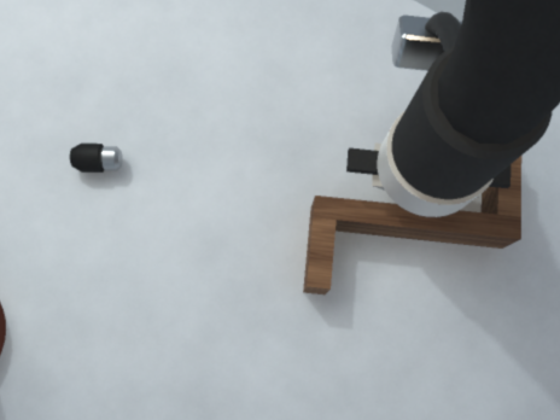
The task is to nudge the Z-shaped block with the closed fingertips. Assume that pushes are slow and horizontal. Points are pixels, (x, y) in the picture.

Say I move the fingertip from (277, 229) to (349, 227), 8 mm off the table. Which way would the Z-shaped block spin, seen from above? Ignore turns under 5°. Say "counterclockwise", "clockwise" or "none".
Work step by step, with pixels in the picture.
In the picture, it goes mostly right.
The center of mass is at (411, 222). Projected to the push's height, it's at (408, 225).
The push's line passes through the center of mass.
Pushing right, through the center of mass, slides it with almost no turn.
Answer: none
